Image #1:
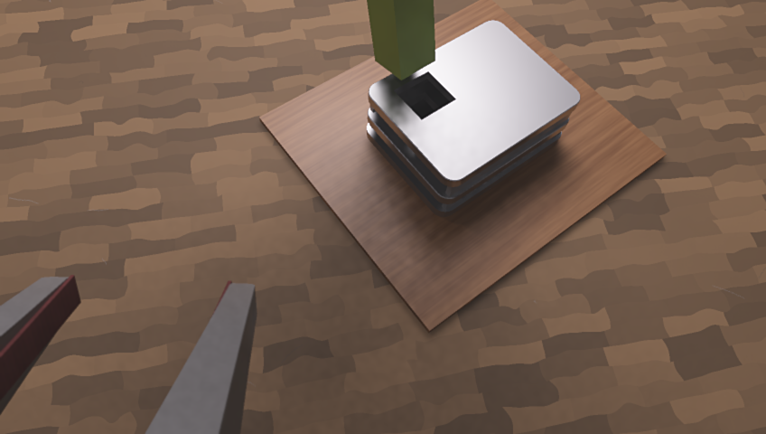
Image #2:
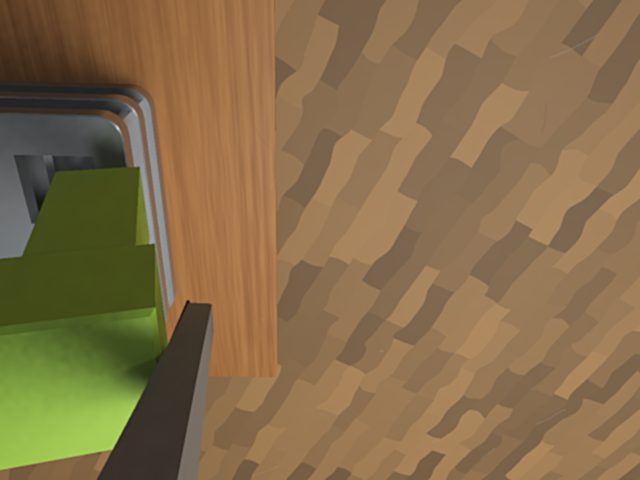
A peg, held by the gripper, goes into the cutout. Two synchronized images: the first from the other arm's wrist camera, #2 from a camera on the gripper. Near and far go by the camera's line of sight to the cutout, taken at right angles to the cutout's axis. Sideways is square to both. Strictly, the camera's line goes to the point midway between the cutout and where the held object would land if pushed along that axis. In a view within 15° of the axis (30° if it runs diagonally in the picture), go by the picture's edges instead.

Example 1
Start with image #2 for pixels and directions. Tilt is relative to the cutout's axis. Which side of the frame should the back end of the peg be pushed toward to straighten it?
Left
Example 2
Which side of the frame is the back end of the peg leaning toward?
Right
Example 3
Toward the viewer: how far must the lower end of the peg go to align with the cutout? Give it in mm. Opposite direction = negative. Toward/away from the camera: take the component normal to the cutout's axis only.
-12.0
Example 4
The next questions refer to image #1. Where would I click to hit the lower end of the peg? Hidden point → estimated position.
(405, 60)
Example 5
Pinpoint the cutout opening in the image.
(425, 94)
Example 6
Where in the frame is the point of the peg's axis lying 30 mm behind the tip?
(400, 6)
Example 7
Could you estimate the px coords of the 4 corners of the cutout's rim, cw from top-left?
(393, 90), (428, 71), (456, 99), (421, 120)
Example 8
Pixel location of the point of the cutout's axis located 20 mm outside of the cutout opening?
(429, 67)
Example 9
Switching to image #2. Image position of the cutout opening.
(61, 191)
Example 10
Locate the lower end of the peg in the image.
(104, 204)
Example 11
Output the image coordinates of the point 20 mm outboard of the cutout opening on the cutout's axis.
(31, 222)
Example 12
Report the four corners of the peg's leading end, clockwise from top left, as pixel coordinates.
(55, 171), (139, 166), (149, 234), (71, 241)
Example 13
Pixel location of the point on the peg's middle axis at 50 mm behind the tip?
(87, 305)
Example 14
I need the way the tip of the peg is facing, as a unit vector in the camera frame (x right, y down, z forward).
[-0.26, -0.48, 0.84]
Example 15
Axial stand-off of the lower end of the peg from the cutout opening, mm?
10.4 mm
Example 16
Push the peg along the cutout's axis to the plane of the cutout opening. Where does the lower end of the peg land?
(116, 189)
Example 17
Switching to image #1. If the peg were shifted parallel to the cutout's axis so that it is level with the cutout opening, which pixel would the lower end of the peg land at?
(403, 75)
